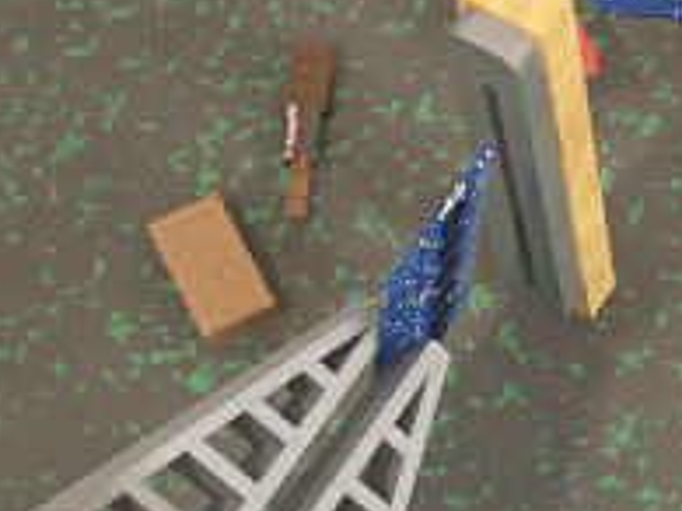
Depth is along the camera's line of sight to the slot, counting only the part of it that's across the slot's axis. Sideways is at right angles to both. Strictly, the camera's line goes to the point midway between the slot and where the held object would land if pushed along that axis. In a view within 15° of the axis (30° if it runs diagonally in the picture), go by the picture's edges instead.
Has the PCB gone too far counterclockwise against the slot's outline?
No
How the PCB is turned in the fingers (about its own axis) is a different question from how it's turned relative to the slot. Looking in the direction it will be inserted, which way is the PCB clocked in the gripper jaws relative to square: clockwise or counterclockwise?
Counterclockwise
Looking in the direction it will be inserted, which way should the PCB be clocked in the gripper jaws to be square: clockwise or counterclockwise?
Clockwise
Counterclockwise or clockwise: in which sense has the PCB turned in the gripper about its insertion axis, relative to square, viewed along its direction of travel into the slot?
Counterclockwise
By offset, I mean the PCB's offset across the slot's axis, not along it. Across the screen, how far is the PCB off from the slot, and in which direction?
2.1 mm to the left
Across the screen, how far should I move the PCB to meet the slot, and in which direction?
2.1 mm to the right
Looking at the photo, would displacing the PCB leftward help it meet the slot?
No
